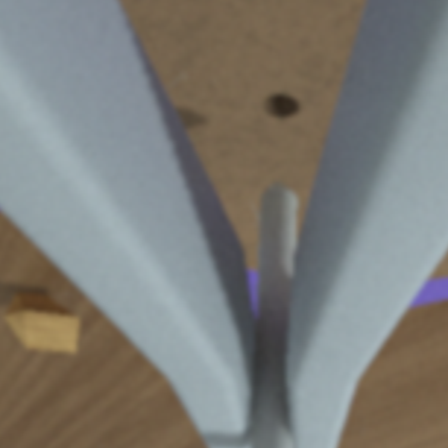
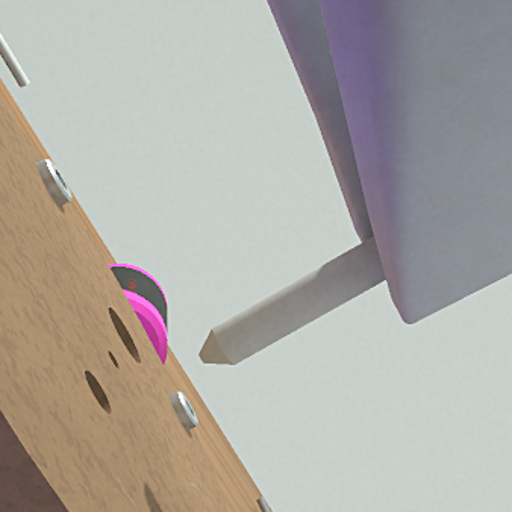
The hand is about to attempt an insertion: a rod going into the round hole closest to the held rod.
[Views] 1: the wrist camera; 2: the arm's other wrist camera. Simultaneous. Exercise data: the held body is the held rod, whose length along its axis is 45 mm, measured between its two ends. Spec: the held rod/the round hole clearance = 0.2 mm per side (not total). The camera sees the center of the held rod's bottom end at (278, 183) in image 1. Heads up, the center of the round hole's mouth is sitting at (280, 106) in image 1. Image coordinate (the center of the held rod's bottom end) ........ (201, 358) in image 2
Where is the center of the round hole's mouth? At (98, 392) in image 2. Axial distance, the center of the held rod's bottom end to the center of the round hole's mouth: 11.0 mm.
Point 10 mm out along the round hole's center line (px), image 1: (277, 161)
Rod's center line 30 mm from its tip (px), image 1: (273, 374)
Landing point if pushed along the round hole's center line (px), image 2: (111, 401)
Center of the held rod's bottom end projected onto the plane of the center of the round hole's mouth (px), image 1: (282, 123)
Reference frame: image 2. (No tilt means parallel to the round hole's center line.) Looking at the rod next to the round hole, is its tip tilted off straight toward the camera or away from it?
Its tip is tilted off away from the camera.
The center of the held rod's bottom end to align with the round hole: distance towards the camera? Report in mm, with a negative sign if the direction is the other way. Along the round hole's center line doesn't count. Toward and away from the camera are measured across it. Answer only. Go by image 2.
+3.5
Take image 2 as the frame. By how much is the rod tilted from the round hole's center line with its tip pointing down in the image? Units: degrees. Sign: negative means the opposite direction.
+3.8
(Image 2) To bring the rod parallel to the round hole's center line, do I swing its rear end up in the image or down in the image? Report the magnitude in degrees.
Down, 3.8 degrees
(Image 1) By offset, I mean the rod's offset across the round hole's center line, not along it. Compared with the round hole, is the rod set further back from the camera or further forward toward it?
Further back
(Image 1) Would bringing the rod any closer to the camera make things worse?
No
